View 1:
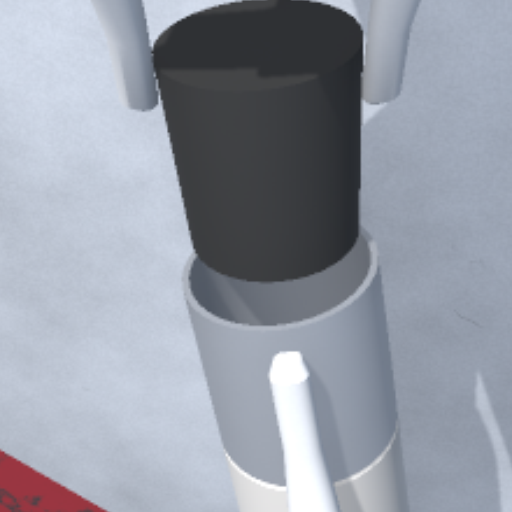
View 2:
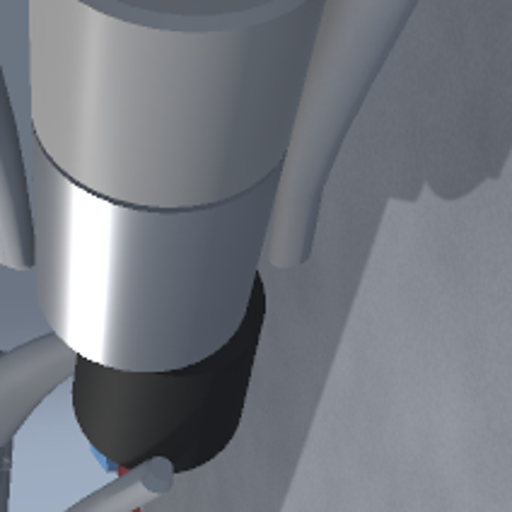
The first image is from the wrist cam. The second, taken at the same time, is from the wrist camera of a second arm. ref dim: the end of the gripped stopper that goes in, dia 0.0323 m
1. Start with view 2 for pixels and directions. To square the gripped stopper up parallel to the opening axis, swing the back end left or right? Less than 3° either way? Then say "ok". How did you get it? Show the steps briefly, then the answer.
Leading end at (175, 296)
30 mm back along its center line: (160, 377)
If it were straight, that would be at (161, 387)
The difference has a component of 1.7 px left
At about 5.2 px/mm, that's 1.7 / 5.2 = 0.3 mm
Its back end leans asin(0.3 / 30) = 1° that way, so its leading end points right
So: ok
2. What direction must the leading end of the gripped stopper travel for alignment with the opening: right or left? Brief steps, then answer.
Leading end at (175, 296), opening at (142, 281)
Gap along the axis ≈ 3.6 mm
Pushed straight in, it lands at (177, 283)
Its miss has a component of 35.1 px right
Scale that way ≈ 6.03 px/mm
Offset = 35.1 / 6.03 = 5.8 mm
So: left
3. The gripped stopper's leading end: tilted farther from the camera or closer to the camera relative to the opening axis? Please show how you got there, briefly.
Leading end at (175, 296)
30 mm back along its center line: (160, 377)
If it were straight, that would be at (161, 387)
The difference has a component of 9.5 px farther from the camera
At about 4.43 px/mm, that's 9.5 / 4.43 = 2.1 mm
Its back end leans asin(2.1 / 30) = 4° that way, so its leading end points closer to the camera
So: closer
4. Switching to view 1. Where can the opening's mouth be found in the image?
(279, 264)
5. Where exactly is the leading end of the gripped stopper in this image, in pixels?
(275, 229)
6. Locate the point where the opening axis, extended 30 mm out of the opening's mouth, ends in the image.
(251, 120)
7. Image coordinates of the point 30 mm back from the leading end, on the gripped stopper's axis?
(260, 82)
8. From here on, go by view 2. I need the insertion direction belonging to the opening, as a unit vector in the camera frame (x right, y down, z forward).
[0.04, -0.53, -0.85]
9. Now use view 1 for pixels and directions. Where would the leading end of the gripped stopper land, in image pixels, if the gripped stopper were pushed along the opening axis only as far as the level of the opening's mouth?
(277, 245)
